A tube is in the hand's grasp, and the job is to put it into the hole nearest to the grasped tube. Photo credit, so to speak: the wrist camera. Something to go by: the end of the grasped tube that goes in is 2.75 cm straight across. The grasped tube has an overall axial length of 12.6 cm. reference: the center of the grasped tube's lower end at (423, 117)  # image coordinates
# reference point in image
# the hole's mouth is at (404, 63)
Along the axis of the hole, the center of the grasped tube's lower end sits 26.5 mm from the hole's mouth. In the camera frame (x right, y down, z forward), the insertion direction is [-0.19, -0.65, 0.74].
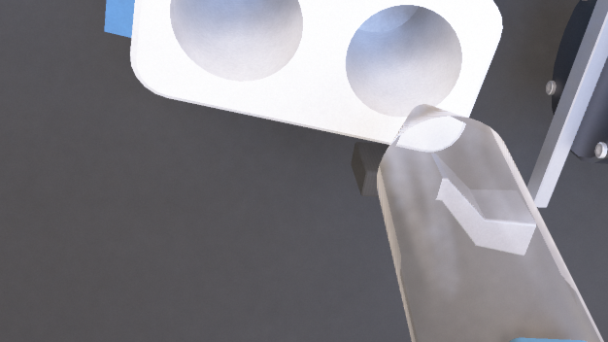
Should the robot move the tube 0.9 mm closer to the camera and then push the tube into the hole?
Yes. It's already straight, so go ahead.
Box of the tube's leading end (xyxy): [408, 104, 438, 131]
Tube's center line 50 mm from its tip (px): (472, 256)
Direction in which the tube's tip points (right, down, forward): [-0.19, -0.65, 0.74]
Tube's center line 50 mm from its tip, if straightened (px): (471, 256)
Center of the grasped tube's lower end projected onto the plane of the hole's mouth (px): (405, 67)
